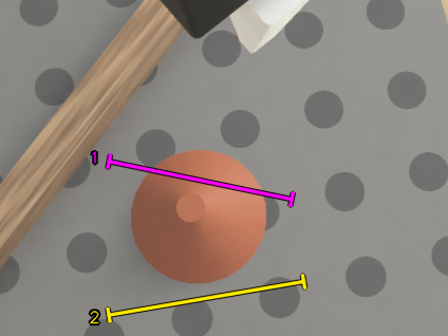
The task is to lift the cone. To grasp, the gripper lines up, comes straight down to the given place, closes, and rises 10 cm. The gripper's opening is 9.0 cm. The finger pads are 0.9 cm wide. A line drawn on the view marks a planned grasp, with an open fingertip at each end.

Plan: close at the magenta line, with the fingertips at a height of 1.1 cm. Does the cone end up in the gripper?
No
